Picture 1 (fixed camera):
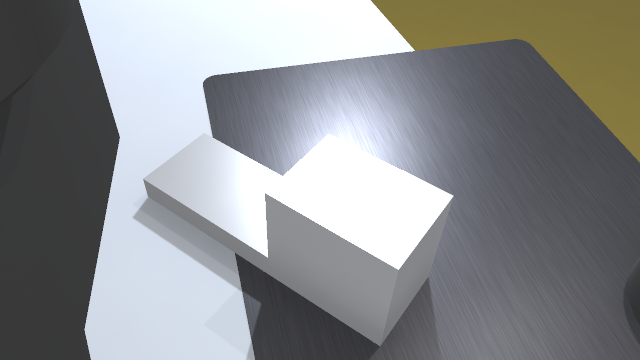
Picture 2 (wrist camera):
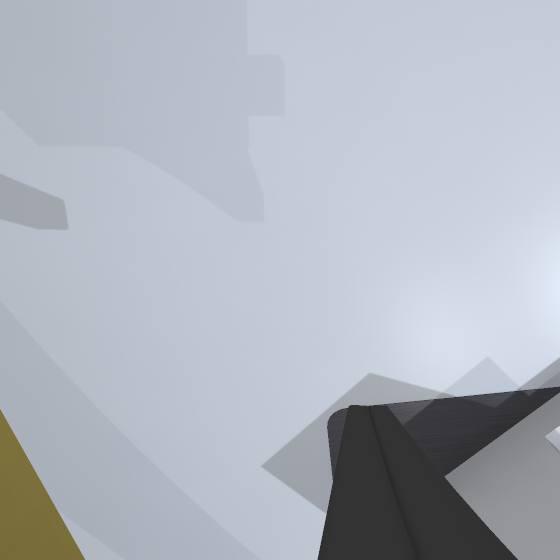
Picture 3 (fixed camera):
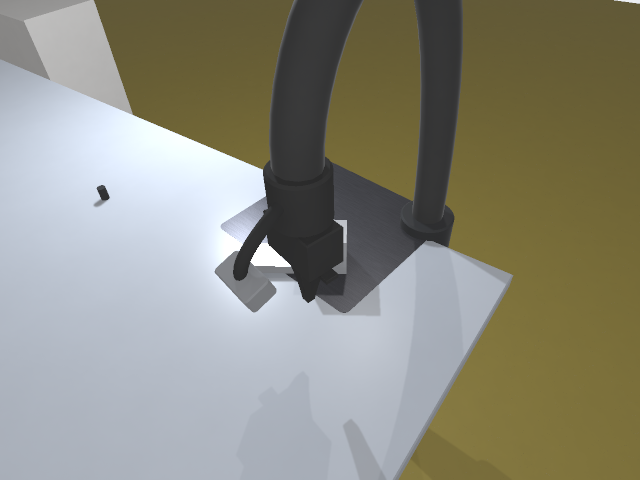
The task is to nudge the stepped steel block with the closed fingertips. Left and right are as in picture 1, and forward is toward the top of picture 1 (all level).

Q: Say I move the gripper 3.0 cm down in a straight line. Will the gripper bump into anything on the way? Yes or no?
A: No
